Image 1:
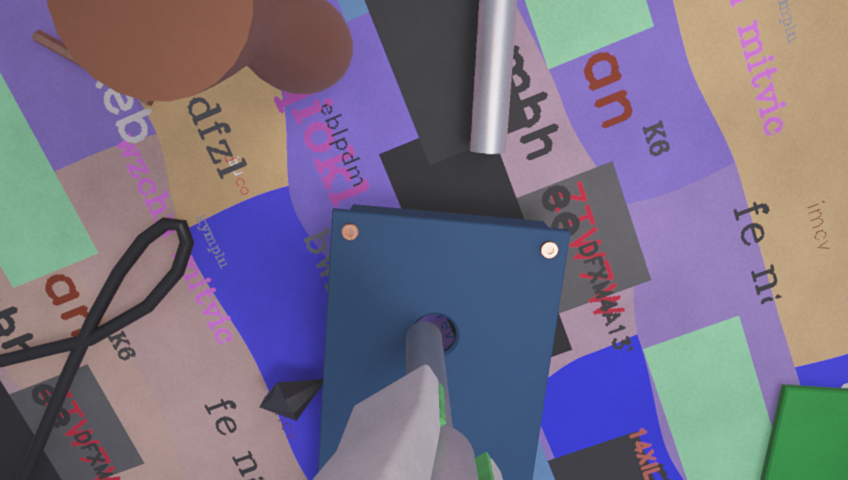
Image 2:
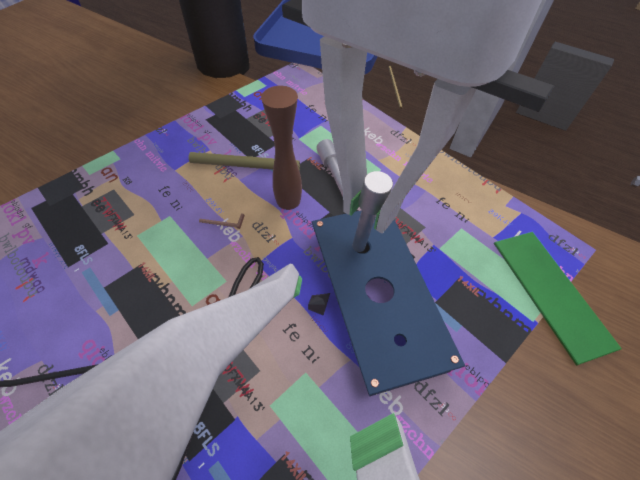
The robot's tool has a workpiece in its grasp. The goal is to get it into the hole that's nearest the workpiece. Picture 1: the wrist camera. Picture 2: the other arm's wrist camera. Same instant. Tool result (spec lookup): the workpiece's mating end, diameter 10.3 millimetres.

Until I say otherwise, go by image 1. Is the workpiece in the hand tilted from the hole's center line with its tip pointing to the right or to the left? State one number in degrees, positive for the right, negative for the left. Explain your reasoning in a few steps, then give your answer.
Tip at (423, 337)
10 mm back along its center line: (424, 354)
If it were straight, that would be at (423, 352)
The difference has a component of 1.2 px to the right
At about 3.66 px/mm, that's 1.2 / 3.66 = 0.3 mm
Its back end leans asin(0.3 / 10) = 2° that way, so its tip points to the left
=> -2
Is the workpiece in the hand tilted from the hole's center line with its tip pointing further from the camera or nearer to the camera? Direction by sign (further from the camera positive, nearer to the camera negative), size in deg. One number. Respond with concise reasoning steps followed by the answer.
If it were straight, the workpiece would be seen about 23° from end-on
It's seen about 27° from end-on
Its back end leans 27 - 23 = 4° further from the camera, so its tip points nearer to the camera
=> -4
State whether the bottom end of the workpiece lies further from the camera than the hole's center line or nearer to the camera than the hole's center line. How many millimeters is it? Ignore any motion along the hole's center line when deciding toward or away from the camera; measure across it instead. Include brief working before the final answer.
Image 1: tip at (423, 337), hole at (434, 335)
Image 2: tip at (358, 246), hole at (362, 246)
Let g be the gap along the axis, d the offset away from image 1's camera, and s the offset to the right in image 1
s ≈ -3.3 mm
In image 1 it looks 0.5 mm out along the axis: 0.39 g + 0.92 d + 0.02 s = 0.5
In image 2 it looks -0.5 mm out along the axis: 0.55 g - 0.69 d + 0.47 s = -0.5
Solving: g = 1.8 mm, d = -0.1 mm
=> Nearer, 0.1 mm
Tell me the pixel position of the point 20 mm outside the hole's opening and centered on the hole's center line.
(435, 366)
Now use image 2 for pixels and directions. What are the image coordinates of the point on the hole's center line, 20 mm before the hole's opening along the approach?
(365, 231)
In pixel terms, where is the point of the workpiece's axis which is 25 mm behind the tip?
(364, 228)
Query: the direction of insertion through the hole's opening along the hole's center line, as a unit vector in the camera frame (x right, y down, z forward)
[-0.01, 0.55, 0.83]
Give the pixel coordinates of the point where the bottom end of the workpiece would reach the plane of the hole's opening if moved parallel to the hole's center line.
(358, 247)
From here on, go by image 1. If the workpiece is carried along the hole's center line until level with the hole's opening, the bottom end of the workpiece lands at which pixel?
(423, 335)
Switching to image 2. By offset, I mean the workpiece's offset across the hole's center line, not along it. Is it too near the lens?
Yes
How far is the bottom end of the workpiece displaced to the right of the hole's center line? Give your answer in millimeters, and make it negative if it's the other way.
-2.8
